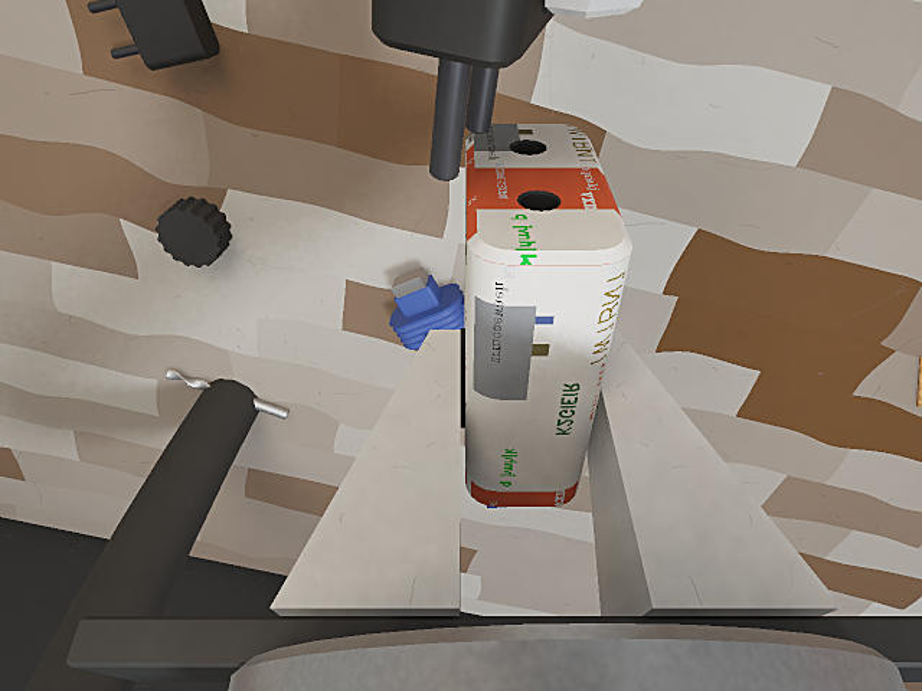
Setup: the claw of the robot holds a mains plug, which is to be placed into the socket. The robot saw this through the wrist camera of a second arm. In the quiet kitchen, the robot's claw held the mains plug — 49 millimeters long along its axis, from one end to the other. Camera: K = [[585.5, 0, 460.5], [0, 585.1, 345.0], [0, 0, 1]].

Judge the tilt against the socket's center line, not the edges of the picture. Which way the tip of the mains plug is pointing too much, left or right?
It points too much to the left.

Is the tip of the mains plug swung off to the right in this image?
No.

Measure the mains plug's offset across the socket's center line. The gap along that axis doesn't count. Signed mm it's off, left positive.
11 mm

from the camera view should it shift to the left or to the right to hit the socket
to the right

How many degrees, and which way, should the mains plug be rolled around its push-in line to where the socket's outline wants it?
16° counterclockwise.

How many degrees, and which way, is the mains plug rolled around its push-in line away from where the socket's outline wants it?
16° clockwise.
